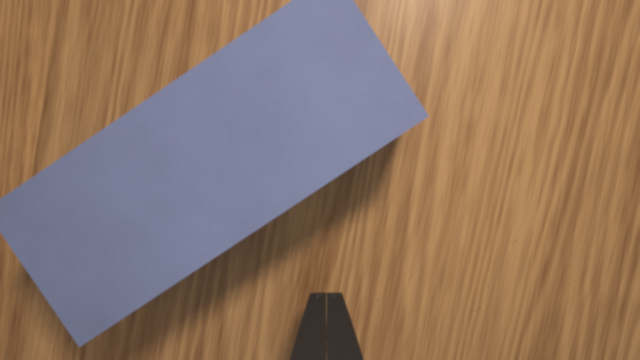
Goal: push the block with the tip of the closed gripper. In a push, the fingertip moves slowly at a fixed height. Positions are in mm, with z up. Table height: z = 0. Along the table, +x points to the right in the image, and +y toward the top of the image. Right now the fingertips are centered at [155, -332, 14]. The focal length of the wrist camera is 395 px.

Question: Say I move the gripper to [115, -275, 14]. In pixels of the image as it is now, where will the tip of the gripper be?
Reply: [227, 165]

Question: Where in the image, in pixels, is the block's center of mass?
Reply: [220, 163]

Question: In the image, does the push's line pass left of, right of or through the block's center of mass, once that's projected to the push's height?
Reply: Through it

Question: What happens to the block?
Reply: It slides along with almost no turn.

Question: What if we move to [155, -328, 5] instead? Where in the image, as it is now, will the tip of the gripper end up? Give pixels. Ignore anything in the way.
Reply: [326, 289]

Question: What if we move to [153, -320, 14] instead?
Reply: [321, 276]
